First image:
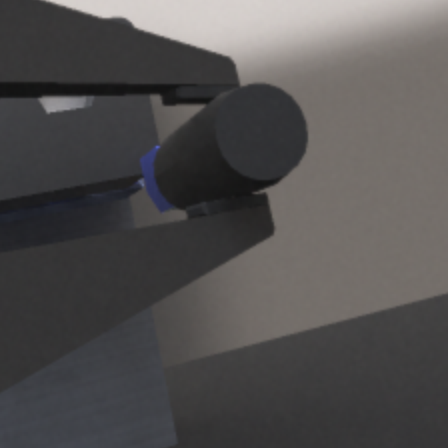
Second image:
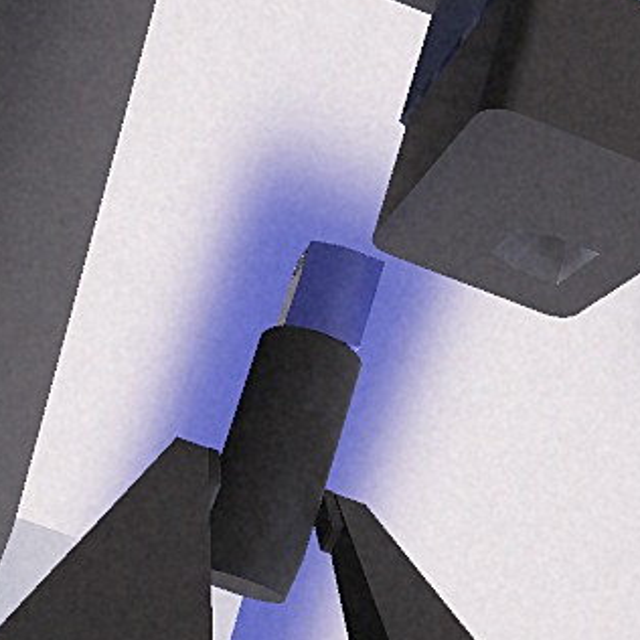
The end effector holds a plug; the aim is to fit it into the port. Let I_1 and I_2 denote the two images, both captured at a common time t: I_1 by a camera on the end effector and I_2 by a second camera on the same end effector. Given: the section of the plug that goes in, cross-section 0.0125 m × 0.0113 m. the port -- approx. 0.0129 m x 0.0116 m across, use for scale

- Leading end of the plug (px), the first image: (175, 180)
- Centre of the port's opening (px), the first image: (64, 82)
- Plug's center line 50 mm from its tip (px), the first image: (257, 133)
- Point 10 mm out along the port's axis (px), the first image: (71, 68)
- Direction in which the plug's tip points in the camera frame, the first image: [-0.29, 0.27, 0.92]
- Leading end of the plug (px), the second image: (338, 262)
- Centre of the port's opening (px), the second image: (540, 255)
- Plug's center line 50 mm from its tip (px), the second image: (241, 571)
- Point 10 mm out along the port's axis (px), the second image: (524, 317)
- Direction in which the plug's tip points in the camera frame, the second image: [0.31, -0.89, 0.33]
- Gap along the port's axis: 4.1 mm
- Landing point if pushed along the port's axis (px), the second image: (345, 239)
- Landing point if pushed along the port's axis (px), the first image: (170, 183)
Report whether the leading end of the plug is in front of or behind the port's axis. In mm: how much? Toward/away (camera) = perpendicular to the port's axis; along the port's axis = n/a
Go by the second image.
Behind, 10.9 mm
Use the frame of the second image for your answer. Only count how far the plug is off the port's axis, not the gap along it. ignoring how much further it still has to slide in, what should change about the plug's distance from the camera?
make it closer
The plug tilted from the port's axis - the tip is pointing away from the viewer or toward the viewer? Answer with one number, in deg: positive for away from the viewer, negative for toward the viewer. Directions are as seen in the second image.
1
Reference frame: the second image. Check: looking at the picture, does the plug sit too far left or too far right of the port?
Too far left
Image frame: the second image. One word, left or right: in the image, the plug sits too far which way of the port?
left
